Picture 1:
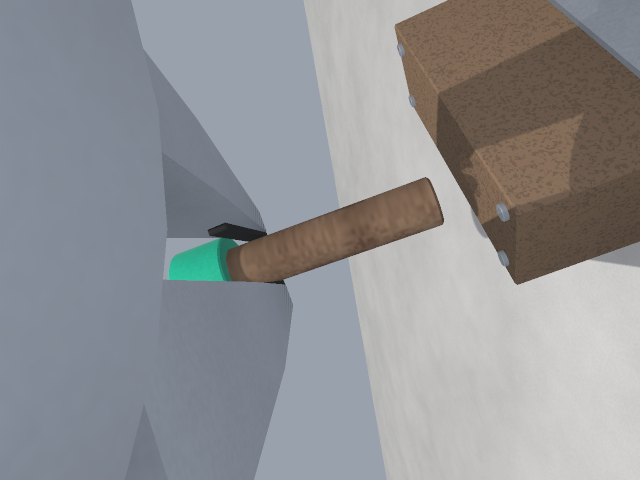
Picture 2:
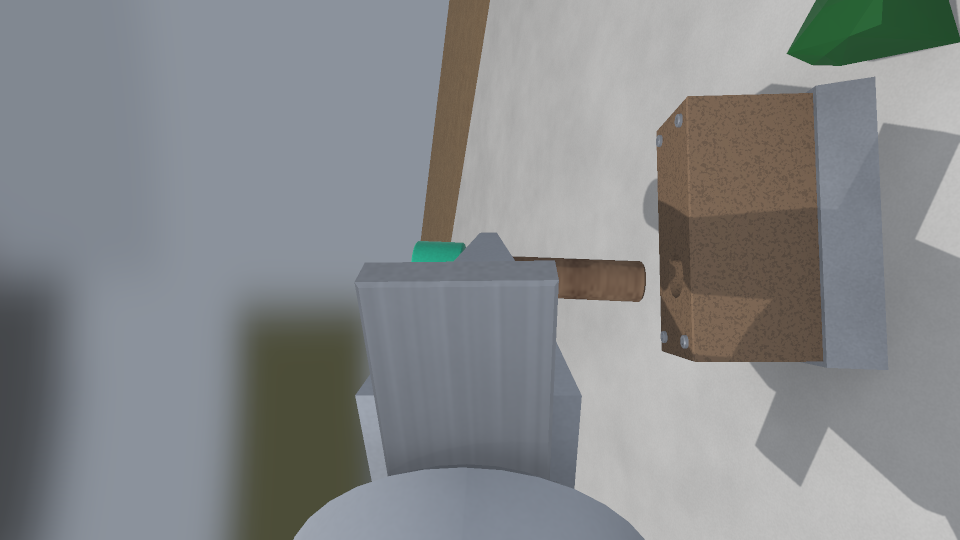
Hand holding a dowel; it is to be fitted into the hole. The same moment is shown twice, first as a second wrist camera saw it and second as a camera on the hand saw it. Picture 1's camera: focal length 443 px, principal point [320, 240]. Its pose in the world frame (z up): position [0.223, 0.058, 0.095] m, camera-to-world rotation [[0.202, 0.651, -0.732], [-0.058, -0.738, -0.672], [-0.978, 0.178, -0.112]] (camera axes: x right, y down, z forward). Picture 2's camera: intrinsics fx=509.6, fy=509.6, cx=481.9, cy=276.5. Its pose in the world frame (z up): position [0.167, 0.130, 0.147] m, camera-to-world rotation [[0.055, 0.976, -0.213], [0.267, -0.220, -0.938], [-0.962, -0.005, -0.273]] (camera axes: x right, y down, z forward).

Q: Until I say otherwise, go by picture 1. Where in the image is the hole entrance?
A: [468, 171]
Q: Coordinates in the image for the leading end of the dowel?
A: [436, 200]
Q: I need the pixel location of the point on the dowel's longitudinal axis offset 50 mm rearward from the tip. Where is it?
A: [267, 260]
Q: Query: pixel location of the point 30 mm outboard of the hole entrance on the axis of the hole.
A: [360, 215]
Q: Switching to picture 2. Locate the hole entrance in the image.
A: [675, 276]
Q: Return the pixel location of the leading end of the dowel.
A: [641, 281]
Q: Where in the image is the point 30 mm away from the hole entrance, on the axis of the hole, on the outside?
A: [582, 277]
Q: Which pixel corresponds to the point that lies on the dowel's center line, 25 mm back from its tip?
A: [565, 278]
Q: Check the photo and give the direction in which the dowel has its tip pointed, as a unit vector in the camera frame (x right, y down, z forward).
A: [1.00, 0.04, -0.06]
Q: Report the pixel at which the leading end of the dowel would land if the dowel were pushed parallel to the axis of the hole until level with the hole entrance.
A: [671, 281]
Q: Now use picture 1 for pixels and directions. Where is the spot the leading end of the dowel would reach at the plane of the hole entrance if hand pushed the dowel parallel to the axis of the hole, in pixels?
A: [472, 185]
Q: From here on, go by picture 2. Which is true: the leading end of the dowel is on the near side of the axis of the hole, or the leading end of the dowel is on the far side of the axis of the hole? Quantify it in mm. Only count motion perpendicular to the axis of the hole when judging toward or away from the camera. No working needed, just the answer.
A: far side, 4 mm
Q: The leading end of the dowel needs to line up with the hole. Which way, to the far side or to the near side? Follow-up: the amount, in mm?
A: near side, 4 mm
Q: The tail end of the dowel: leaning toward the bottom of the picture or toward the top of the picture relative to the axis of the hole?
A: up
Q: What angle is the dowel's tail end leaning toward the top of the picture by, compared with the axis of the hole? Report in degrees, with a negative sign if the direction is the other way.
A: +3
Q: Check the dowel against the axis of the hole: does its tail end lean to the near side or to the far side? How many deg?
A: far side, 1°
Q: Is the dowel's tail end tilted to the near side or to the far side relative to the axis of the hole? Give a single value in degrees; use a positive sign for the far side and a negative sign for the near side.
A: +1
